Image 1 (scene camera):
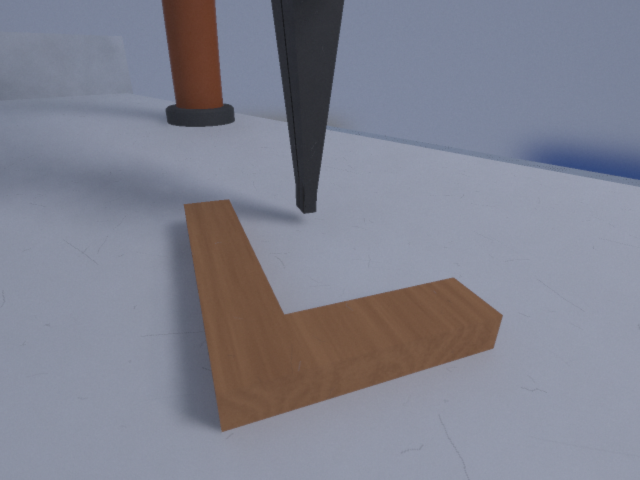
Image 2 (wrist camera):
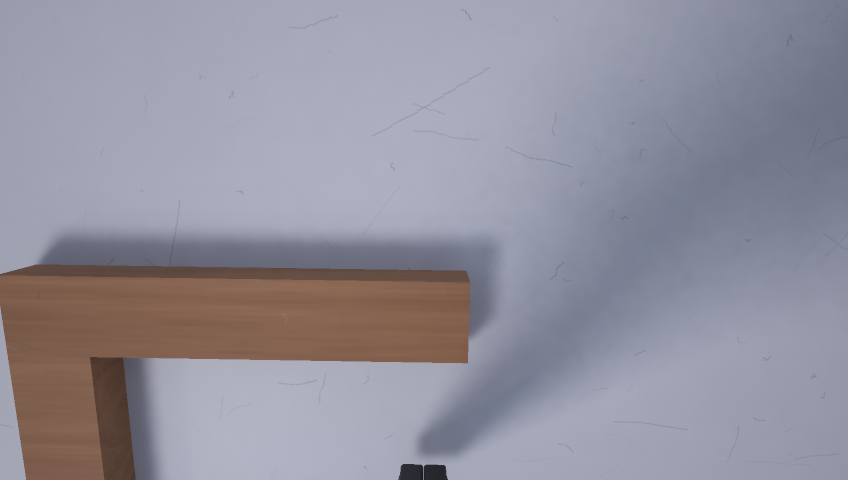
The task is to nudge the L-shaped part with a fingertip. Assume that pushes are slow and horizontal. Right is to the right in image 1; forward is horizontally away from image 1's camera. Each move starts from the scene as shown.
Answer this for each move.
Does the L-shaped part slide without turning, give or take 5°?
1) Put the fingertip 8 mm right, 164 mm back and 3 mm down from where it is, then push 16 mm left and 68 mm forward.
Yes
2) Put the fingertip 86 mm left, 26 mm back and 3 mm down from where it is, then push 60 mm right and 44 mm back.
No
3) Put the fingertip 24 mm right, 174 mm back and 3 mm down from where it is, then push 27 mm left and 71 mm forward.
Yes
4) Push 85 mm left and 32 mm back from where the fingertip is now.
No
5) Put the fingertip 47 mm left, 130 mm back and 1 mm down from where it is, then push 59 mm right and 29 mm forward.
No
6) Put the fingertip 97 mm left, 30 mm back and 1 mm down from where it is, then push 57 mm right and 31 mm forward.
No
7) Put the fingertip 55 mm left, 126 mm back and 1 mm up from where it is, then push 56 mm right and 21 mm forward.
No
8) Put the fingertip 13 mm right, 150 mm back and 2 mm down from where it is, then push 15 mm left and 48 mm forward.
Yes
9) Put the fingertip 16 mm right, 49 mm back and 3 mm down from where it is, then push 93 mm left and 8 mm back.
No
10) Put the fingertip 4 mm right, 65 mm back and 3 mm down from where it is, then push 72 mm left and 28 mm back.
No
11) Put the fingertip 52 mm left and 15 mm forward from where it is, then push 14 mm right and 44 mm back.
Yes
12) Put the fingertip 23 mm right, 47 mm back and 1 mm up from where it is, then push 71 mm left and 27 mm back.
No
